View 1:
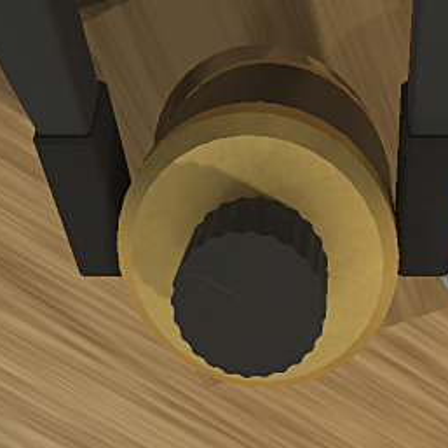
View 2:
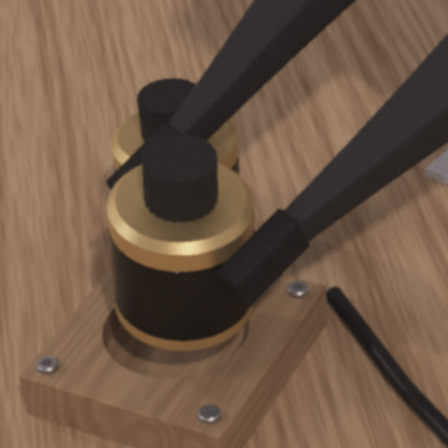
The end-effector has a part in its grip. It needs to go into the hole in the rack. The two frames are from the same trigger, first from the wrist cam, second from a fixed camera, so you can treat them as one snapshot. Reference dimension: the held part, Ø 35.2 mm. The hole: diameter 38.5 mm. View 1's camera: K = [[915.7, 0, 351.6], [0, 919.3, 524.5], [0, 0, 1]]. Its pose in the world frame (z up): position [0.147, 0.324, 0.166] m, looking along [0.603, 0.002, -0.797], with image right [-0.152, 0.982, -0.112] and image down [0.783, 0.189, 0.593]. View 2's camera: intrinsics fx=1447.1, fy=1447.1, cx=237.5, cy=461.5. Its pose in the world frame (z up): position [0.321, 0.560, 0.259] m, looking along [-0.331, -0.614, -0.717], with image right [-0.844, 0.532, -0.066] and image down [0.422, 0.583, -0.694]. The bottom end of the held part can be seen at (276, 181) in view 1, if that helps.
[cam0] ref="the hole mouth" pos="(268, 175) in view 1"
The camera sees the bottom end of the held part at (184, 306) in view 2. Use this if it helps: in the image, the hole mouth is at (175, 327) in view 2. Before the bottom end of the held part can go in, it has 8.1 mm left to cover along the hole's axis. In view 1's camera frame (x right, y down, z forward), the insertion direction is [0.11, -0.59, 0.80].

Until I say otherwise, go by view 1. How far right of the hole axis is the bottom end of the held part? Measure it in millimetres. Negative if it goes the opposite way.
2.9
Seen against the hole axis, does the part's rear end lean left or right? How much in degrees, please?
right, 6°
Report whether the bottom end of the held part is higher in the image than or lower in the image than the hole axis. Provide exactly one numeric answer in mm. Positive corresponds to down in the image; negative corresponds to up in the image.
-1.5
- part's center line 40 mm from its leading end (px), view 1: (254, 281)
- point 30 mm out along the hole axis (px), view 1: (227, 239)
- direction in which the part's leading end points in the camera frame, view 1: [0.00, -0.60, 0.80]
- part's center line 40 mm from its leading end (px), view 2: (180, 184)
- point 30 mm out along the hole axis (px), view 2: (163, 235)
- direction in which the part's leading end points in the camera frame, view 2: [-0.01, 0.63, 0.78]
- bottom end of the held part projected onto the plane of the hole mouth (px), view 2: (187, 330)
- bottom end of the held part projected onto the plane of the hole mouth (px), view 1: (285, 166)
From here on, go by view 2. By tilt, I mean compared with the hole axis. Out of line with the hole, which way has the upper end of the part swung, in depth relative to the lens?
Toward the lens
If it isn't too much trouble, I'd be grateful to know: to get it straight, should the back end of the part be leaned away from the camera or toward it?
Away
